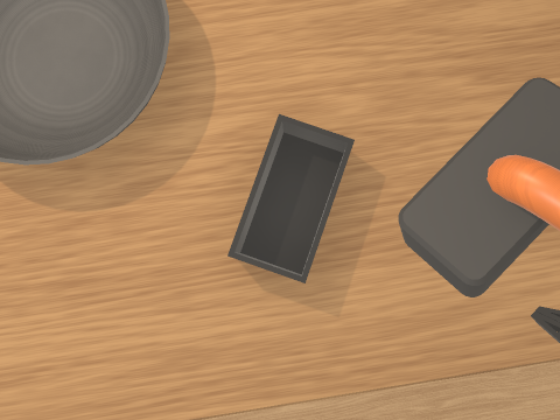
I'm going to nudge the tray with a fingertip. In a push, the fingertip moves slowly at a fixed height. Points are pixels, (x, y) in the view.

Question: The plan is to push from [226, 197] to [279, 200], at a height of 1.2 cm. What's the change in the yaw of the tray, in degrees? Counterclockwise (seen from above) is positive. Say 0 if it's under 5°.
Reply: 0
